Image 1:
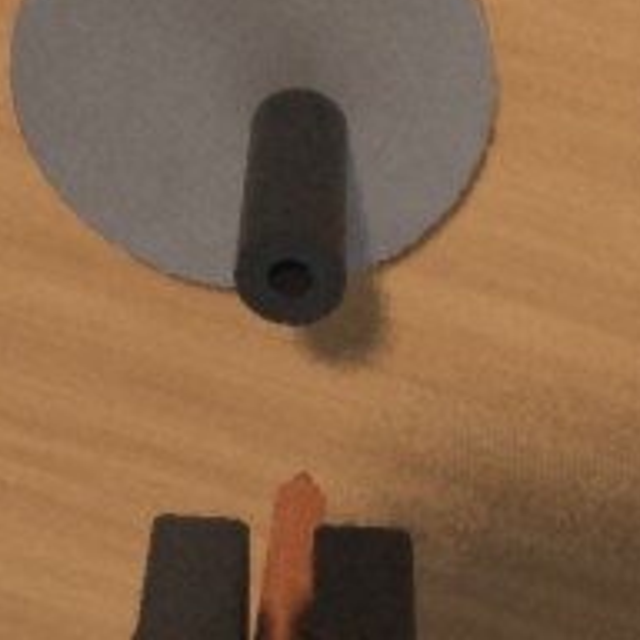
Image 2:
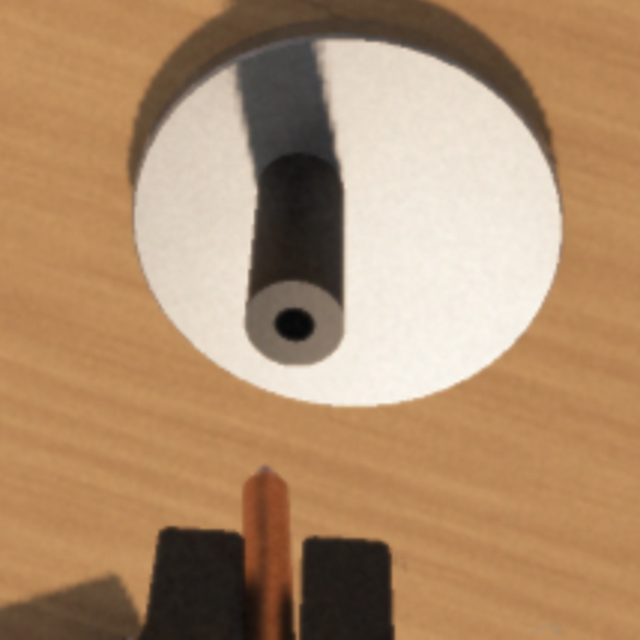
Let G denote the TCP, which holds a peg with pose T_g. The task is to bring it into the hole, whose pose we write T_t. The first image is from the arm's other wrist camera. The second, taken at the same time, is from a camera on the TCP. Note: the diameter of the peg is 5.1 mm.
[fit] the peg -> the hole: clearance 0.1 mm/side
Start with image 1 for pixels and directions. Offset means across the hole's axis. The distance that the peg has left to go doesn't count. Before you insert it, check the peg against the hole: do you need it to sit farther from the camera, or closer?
Closer
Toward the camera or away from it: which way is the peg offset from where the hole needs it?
Away
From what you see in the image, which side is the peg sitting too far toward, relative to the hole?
The right
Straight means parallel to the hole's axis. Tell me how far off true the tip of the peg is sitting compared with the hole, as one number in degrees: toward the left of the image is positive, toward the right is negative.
-4°
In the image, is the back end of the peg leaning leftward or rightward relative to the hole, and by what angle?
Leftward, 4°
